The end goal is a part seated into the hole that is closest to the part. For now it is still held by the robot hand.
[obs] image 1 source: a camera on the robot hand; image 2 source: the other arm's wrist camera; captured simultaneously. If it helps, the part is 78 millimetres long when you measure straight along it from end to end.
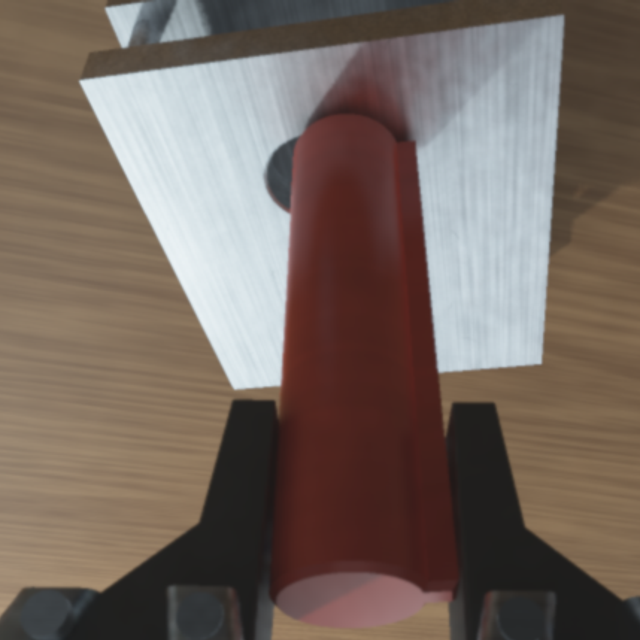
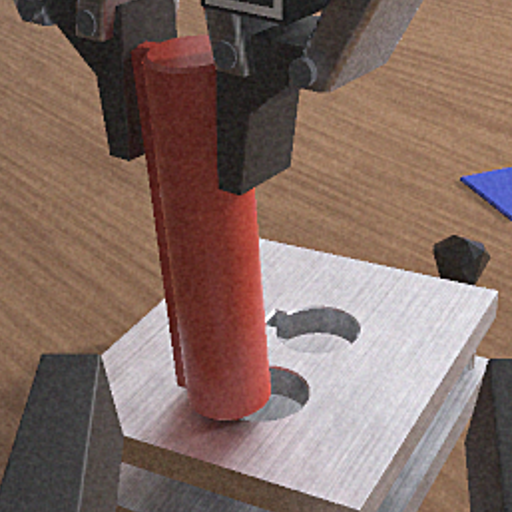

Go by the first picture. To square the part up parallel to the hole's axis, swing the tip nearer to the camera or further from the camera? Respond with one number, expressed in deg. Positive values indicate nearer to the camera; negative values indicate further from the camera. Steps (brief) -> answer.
Tip at (346, 156)
50 mm back along its center line: (348, 396)
If it were straight, that would be at (342, 404)
The difference has a component of 8.0 px nearer to the camera
At about 4.12 px/mm, that's 8.0 / 4.12 = 1.9 mm
Its tail end leans asin(1.9 / 50) = 2° that way, so its tip points further from the camera
Final answer: 2

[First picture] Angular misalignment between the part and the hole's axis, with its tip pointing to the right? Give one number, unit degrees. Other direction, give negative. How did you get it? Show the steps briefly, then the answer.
Tip at (346, 156)
50 mm back along its center line: (348, 396)
If it were straight, that would be at (342, 404)
The difference has a component of 6.3 px to the right
At about 7.59 px/mm, that's 6.3 / 7.59 = 0.8 mm
Its tail end leans asin(0.8 / 50) = 1° that way, so its tip points to the left
Final answer: -1

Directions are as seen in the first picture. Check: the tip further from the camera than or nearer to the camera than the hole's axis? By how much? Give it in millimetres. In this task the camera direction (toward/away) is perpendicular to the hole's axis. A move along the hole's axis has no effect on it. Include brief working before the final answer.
The first picture: tip at (346, 156), hole at (322, 180)
The second picture: tip at (229, 396), hole at (262, 392)
Let g be the gap along the axis, d the offset away from the first picture's camera, and s the offset to the right in the first picture
s ≈ 4.1 mm
In the first picture it looks -4.2 mm out along the axis: 0.66 g + 0.75 d - 0.02 s = -4.2
In the second picture it looks -7.2 mm across the axis (right is positive): 0.65 d - 0.76 s = -7.2
Solving: g = 0.9 mm, d = -6.3 mm
Final answer: nearer, 6.3 mm

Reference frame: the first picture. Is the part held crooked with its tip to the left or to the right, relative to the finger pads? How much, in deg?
left, 2 deg

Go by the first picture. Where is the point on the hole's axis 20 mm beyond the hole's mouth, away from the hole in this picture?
(318, 263)

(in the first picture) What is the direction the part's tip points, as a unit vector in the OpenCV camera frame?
[-0.02, -0.79, 0.62]

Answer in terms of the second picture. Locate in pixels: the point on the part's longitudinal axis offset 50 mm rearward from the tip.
(207, 189)

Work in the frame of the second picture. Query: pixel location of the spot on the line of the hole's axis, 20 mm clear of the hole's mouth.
(259, 314)

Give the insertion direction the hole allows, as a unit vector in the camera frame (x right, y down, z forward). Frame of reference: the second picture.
[0.02, 0.85, 0.52]

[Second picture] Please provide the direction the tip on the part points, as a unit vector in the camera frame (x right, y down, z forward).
[0.06, 0.84, 0.54]

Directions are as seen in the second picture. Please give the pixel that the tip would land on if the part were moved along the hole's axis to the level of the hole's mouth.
(229, 399)

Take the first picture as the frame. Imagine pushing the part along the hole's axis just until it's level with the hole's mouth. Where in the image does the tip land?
(346, 153)

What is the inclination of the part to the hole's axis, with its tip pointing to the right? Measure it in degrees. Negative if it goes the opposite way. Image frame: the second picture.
2
